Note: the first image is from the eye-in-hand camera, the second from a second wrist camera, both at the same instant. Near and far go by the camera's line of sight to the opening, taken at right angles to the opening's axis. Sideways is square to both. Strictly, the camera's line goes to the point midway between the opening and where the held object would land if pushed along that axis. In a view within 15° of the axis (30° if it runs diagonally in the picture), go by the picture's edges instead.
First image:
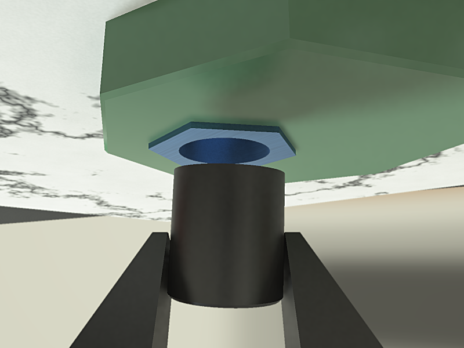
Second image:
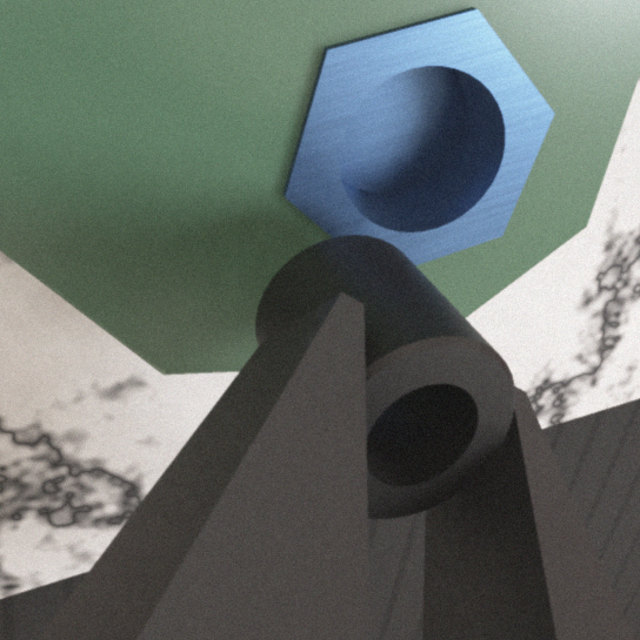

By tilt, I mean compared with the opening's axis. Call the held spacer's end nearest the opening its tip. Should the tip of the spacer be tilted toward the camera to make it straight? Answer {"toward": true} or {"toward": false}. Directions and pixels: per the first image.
{"toward": false}
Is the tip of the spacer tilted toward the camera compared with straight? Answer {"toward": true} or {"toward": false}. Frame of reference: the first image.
{"toward": true}
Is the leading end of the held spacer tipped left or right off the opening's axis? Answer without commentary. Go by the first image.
Right
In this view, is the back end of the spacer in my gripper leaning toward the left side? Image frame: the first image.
Yes
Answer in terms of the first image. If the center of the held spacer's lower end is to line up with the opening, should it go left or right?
Left
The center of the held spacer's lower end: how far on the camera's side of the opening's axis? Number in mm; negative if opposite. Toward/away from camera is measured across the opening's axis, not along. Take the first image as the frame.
25.6
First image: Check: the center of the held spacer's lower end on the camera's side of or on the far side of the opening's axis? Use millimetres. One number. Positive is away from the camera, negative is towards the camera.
-25.6
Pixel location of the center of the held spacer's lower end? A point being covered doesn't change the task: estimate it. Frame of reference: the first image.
(229, 173)
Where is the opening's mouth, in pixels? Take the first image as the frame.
(224, 152)
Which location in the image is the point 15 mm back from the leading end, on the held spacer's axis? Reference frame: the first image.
(227, 237)
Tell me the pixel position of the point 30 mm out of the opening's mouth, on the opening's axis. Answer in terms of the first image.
(224, 250)
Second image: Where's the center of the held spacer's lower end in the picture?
(341, 314)
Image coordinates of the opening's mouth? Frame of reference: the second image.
(425, 153)
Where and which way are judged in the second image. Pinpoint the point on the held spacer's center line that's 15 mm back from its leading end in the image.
(379, 370)
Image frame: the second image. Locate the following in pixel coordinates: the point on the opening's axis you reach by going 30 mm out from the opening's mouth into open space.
(511, 241)
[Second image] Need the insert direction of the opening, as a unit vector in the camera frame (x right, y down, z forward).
[-0.32, -0.46, 0.83]
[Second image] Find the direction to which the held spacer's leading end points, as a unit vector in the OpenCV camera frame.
[-0.40, -0.40, 0.82]
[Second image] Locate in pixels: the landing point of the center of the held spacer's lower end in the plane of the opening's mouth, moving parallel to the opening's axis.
(322, 271)
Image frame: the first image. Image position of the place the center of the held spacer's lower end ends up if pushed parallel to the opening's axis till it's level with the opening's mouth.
(229, 122)
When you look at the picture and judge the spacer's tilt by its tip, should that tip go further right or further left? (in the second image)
The tip should go further right.
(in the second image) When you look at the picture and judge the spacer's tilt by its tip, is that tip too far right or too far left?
The tip is too far left.
